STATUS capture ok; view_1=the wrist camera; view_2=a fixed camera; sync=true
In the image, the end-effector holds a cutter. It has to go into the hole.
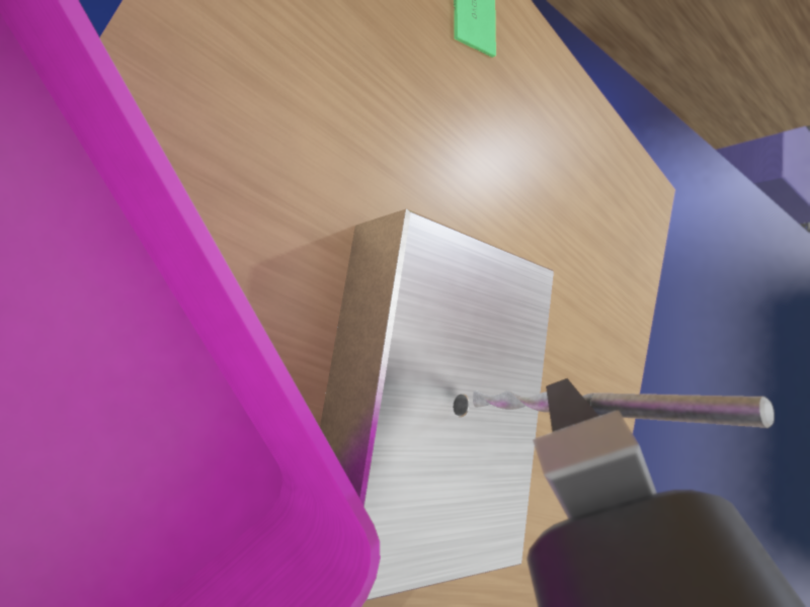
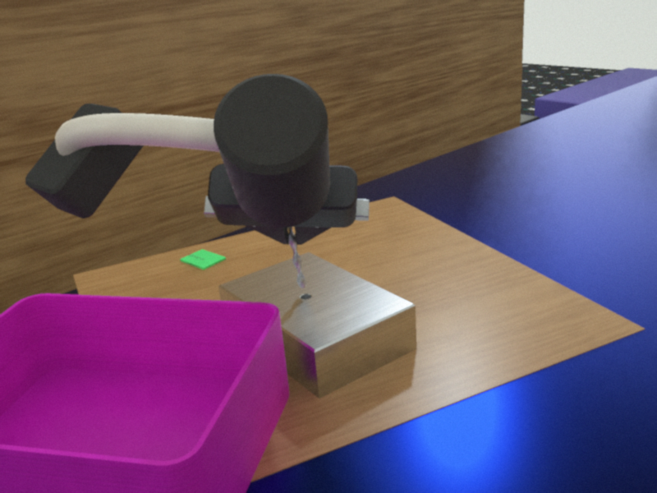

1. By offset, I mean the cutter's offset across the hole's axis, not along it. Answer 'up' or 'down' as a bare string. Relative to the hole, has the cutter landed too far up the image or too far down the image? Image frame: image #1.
up
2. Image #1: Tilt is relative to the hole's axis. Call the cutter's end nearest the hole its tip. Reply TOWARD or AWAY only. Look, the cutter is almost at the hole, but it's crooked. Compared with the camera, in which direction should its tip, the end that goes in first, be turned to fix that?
TOWARD
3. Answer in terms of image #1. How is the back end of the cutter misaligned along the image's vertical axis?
Tilted up
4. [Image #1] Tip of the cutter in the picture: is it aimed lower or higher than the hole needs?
lower
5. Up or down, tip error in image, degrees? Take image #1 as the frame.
Down 7°
